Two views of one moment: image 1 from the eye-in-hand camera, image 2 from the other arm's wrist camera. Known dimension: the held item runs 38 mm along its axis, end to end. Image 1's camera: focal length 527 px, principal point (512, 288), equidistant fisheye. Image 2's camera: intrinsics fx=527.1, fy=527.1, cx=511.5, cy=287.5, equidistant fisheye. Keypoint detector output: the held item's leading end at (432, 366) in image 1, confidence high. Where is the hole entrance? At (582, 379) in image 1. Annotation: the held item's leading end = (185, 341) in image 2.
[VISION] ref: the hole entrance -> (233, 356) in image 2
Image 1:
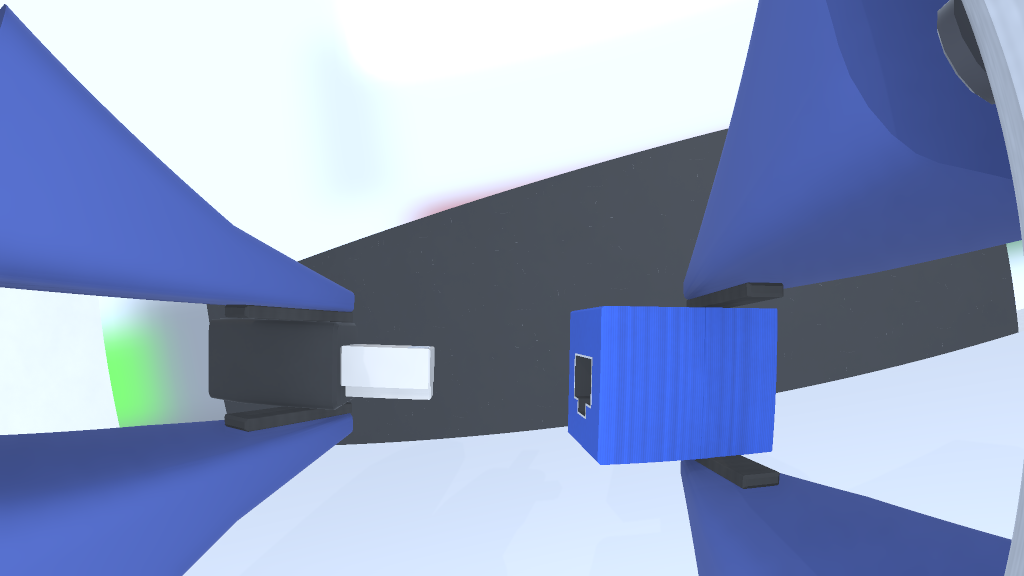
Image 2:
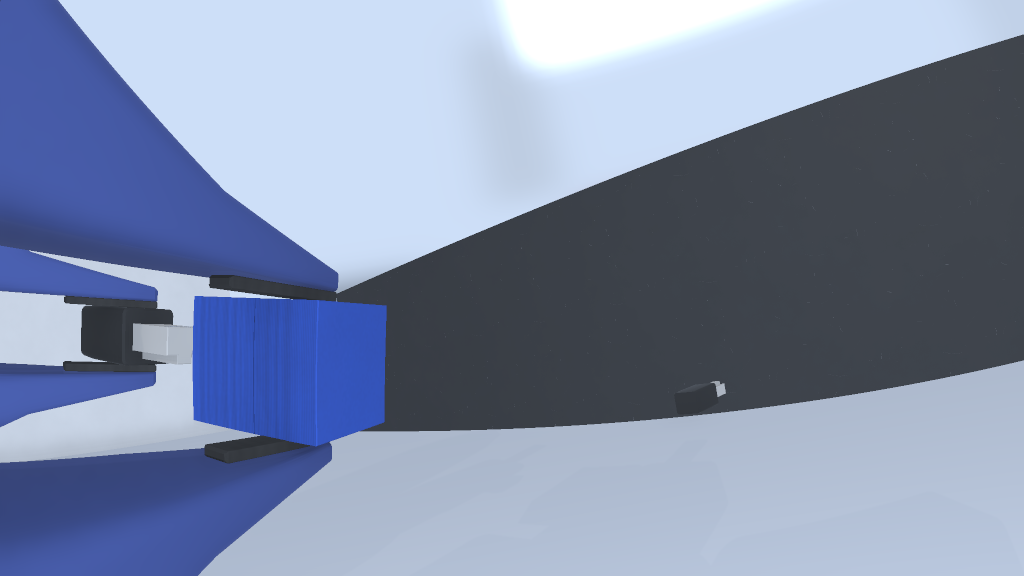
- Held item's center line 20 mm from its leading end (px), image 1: (320, 362)
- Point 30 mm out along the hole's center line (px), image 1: (395, 376)
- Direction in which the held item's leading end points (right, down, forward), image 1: [1.00, 0.03, 0.08]
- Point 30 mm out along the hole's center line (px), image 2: (147, 344)
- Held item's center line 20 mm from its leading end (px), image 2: (138, 335)
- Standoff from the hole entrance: 25 mm
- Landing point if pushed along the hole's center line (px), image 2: (258, 349)
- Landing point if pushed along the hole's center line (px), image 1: (572, 368)

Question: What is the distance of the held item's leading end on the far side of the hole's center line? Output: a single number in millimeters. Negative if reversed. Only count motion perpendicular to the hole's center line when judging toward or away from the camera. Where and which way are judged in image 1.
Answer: 8

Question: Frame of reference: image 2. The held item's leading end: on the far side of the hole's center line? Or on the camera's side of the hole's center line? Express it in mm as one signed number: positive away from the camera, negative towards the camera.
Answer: 8

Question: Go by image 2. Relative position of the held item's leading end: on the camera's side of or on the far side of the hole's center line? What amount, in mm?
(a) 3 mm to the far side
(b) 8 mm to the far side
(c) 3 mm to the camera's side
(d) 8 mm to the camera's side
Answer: b
